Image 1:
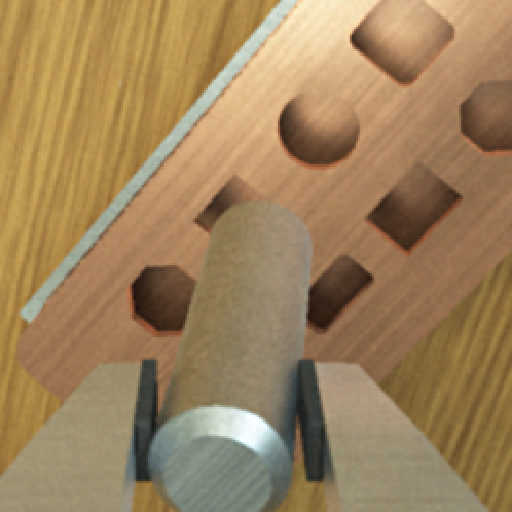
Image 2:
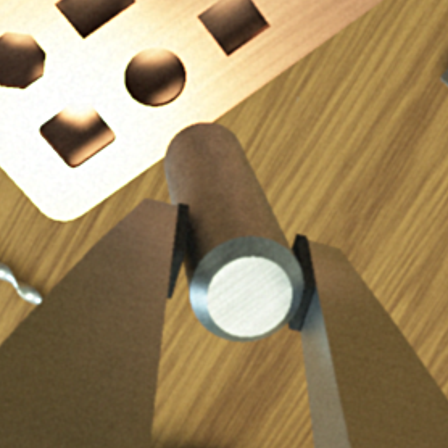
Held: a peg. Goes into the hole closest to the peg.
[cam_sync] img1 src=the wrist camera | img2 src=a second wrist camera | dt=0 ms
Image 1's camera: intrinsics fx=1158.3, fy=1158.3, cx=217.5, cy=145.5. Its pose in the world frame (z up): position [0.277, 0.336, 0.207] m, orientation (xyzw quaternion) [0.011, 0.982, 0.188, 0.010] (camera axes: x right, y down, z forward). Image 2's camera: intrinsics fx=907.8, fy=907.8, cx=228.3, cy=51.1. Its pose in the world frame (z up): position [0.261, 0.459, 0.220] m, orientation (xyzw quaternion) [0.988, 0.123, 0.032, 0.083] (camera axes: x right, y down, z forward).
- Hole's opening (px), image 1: (318, 130)
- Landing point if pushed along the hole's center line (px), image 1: (291, 147)

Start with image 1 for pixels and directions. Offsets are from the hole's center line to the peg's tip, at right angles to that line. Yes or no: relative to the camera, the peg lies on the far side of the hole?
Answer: Yes

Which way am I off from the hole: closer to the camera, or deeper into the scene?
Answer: Deeper into the scene.
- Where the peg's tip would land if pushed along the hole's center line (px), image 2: (178, 68)
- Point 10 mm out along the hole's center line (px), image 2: (158, 92)
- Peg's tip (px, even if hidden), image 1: (261, 241)
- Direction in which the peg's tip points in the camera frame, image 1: [0.11, -0.36, 0.93]
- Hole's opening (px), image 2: (155, 77)
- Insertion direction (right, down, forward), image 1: [0.15, -0.27, 0.95]
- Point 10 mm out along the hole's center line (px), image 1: (314, 144)
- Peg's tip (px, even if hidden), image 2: (202, 156)

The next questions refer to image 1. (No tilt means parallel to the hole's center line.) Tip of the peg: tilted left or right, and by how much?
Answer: Left by 3°
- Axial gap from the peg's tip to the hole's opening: 51.5 mm

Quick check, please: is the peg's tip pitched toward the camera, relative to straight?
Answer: Yes

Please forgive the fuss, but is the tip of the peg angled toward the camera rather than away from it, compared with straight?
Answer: Yes
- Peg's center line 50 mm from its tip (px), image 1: (224, 445)
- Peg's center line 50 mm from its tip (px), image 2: (242, 275)
